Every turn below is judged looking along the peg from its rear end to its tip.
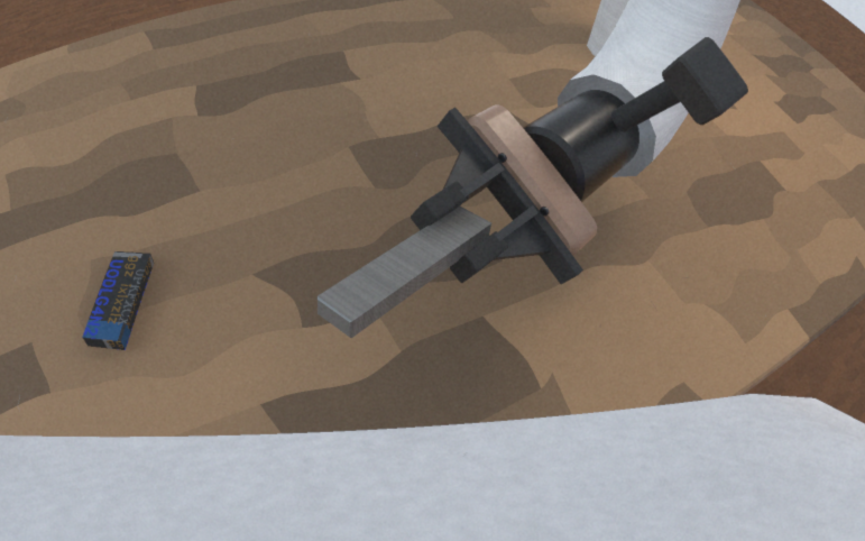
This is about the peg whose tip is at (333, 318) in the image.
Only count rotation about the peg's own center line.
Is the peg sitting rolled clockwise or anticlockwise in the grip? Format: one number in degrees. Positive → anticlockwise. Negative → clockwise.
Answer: -31
